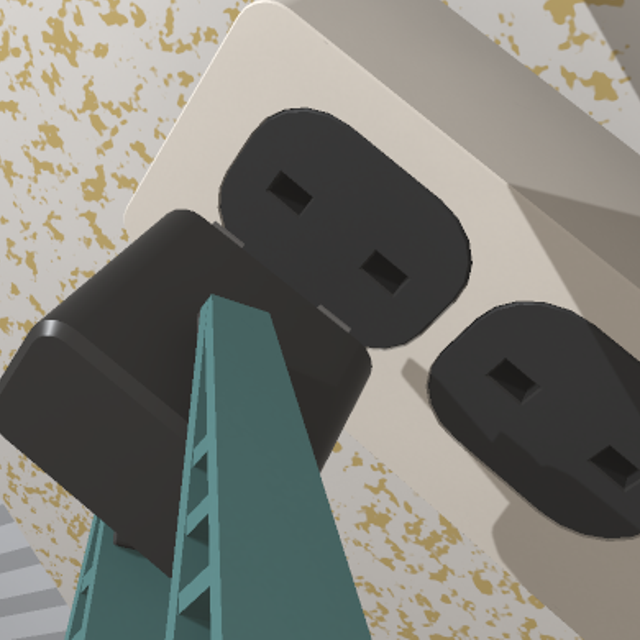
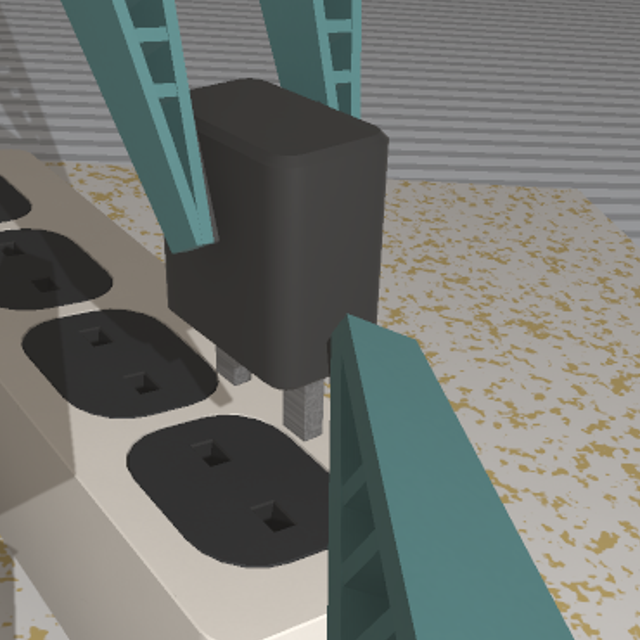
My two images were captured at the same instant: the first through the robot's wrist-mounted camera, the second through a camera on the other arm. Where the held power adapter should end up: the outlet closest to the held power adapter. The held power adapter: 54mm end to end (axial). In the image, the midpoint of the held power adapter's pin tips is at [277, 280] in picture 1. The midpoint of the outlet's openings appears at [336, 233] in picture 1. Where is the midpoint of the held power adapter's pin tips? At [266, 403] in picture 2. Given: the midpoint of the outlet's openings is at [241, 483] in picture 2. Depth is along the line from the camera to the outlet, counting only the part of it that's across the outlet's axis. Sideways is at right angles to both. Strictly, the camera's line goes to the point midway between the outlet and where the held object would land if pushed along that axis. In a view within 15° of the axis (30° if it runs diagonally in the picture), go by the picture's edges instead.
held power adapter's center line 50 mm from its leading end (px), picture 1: [141, 450]
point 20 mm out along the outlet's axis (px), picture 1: [288, 284]
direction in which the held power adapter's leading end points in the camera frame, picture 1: [0.42, -0.39, 0.82]
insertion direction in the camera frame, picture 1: [0.51, -0.42, 0.75]
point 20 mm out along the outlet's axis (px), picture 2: [254, 396]
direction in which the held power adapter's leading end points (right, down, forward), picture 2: [0.03, 0.83, 0.55]
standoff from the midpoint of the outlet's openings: 19.2 mm
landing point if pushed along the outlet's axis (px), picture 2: [254, 486]
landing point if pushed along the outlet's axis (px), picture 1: [323, 233]
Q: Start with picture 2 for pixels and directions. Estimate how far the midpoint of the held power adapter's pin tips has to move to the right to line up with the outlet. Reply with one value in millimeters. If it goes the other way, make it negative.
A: -2.5
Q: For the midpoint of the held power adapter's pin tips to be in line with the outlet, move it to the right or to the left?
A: left
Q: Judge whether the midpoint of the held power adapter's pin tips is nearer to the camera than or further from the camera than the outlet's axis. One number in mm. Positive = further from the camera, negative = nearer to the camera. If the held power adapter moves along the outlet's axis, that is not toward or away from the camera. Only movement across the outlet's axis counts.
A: -0.4
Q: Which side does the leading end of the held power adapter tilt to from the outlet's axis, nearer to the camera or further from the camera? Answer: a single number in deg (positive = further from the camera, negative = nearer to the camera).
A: 1
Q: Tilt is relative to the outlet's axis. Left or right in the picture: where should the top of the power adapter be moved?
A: Right
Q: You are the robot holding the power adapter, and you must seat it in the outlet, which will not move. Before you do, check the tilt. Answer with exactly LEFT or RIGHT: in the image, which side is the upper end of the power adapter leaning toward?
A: LEFT
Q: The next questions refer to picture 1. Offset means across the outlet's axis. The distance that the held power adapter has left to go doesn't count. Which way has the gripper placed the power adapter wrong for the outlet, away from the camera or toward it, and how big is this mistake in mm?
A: Away from the camera, 1.8 mm.
